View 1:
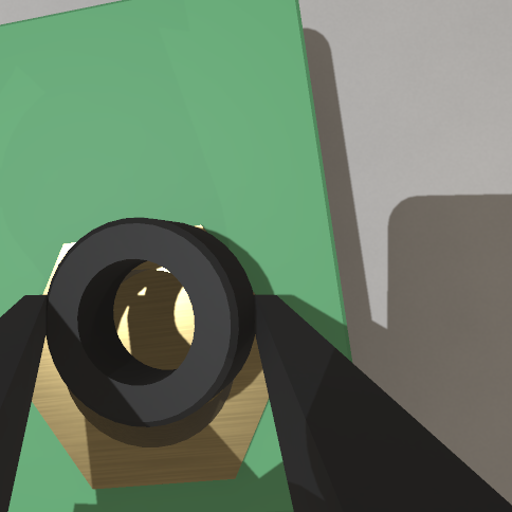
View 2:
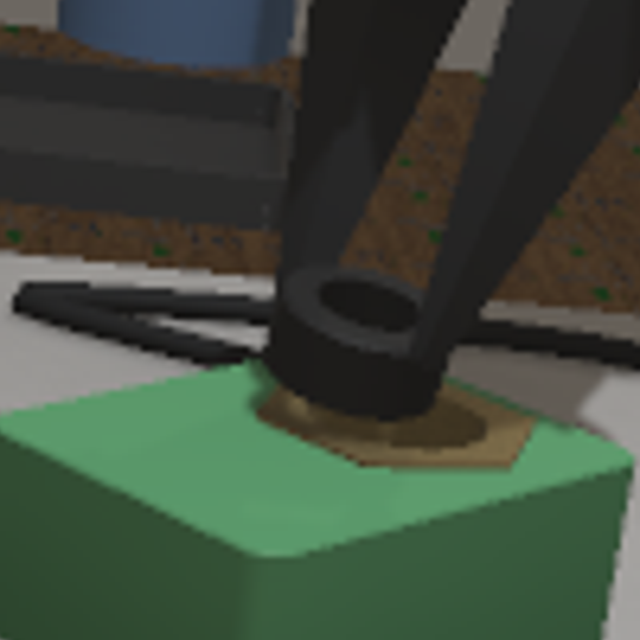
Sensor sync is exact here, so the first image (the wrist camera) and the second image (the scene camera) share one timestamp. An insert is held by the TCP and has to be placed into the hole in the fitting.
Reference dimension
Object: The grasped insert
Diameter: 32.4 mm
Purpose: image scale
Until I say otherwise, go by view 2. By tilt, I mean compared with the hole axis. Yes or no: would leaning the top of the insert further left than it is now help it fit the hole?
yes

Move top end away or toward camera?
away

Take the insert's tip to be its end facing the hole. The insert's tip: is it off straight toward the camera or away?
Away, by 7°.

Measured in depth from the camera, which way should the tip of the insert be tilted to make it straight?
Toward the camera

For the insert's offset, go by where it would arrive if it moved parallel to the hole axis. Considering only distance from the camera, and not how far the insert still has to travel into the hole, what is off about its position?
It is too close to the camera

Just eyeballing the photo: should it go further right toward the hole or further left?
It should go further right.

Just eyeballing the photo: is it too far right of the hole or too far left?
It's too far left.
